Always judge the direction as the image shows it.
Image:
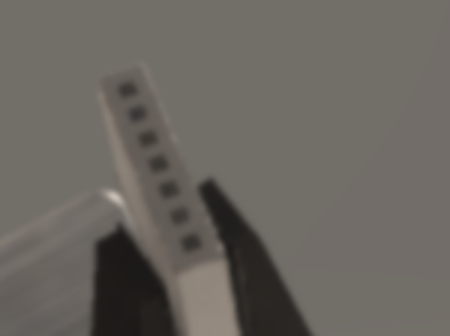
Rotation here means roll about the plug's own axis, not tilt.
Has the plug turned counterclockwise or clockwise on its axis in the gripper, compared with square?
clockwise
